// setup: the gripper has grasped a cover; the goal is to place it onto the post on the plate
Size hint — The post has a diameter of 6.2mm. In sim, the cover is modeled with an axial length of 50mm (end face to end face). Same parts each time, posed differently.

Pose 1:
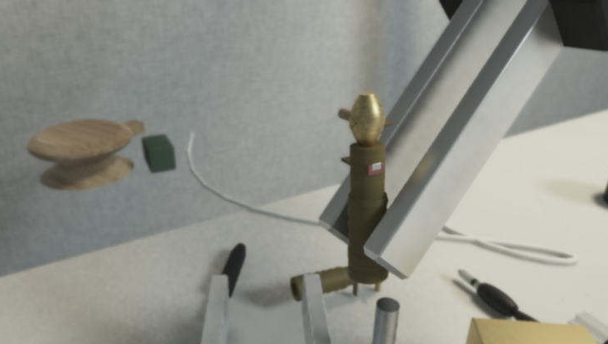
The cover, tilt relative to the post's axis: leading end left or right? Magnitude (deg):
right, 5 degrees
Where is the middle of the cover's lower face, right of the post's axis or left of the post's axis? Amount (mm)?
left, 6.1 mm
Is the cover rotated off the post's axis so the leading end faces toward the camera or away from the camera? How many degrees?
toward, 5 degrees
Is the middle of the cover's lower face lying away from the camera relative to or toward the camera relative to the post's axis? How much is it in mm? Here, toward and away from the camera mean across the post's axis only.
away, 8.4 mm
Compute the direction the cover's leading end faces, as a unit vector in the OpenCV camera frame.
[0.08, 0.93, 0.36]

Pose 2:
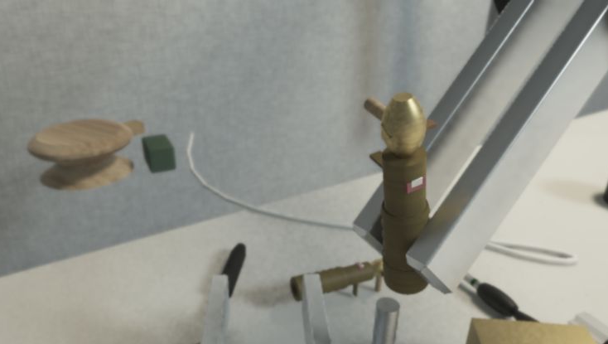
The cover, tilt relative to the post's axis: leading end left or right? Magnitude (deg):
right, 6 degrees
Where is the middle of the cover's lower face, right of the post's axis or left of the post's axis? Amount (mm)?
right, 3.6 mm
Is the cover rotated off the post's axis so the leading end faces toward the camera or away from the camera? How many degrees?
away, 13 degrees
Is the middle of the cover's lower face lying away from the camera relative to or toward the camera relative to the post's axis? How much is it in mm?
toward, 0.9 mm
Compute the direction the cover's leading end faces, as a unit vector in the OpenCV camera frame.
[0.19, 0.78, 0.60]

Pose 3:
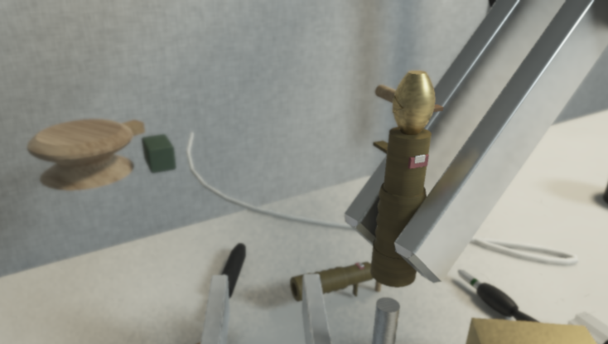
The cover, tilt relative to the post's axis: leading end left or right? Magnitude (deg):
0 degrees
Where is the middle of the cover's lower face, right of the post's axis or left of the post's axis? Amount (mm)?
right, 0.3 mm
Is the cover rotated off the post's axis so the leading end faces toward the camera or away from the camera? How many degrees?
0 degrees
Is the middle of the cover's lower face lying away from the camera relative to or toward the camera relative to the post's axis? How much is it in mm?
toward, 1.5 mm
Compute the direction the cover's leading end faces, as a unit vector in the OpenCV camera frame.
[0.02, 0.89, 0.45]

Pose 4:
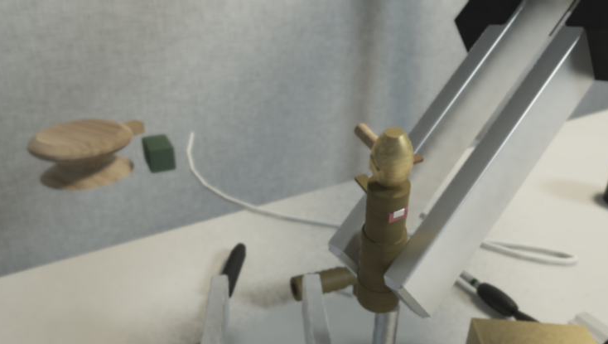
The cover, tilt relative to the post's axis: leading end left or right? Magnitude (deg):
0 degrees
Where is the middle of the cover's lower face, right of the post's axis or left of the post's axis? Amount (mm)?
left, 2.8 mm
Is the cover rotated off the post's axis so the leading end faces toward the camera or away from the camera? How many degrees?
away, 14 degrees
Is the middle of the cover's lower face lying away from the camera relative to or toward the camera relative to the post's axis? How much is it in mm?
toward, 1.8 mm
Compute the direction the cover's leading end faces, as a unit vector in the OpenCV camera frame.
[0.09, 0.76, 0.65]

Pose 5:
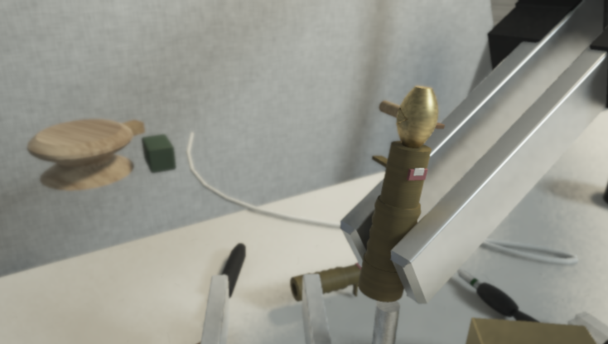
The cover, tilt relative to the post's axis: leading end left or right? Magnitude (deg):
left, 5 degrees
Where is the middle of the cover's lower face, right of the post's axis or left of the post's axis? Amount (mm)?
left, 2.4 mm
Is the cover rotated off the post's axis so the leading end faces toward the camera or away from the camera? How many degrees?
toward, 7 degrees
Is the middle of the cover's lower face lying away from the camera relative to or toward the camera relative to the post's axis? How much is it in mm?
toward, 4.5 mm
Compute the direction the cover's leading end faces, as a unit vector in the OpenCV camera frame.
[-0.09, 0.92, 0.37]

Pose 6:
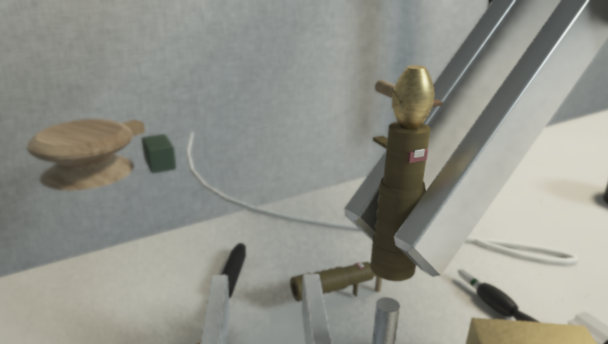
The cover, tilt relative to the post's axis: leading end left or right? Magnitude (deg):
0 degrees
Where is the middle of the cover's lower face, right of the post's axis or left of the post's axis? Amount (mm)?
0.0 mm
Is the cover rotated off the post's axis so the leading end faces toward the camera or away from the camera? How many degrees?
0 degrees
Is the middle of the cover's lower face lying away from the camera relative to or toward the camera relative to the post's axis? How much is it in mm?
0.0 mm
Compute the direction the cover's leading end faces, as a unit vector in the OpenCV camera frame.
[0.02, 0.89, 0.45]

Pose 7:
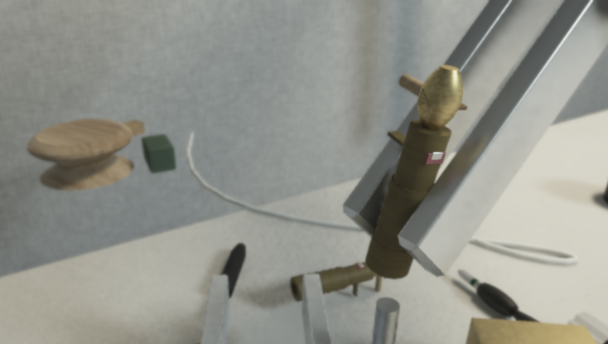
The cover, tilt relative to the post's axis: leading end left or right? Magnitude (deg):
left, 9 degrees
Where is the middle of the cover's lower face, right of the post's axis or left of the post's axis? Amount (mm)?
left, 1.4 mm
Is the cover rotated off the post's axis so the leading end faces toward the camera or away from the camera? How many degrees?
away, 1 degree
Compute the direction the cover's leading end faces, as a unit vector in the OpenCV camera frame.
[-0.12, 0.86, 0.50]

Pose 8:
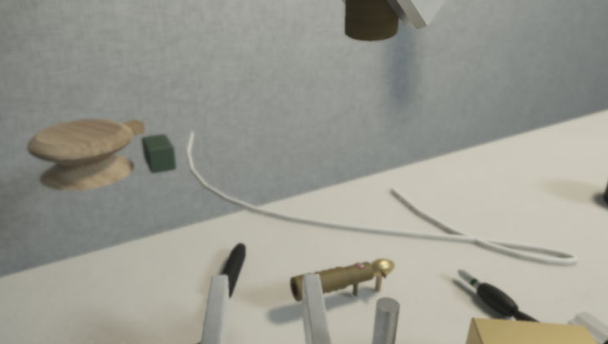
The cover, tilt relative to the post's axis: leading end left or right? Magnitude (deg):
0 degrees
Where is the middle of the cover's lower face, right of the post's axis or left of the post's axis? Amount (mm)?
left, 10.0 mm
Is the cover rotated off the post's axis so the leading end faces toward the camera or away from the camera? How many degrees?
away, 11 degrees
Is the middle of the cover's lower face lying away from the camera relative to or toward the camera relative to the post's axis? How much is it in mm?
away, 4.4 mm
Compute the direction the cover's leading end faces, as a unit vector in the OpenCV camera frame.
[0.07, 0.79, 0.60]
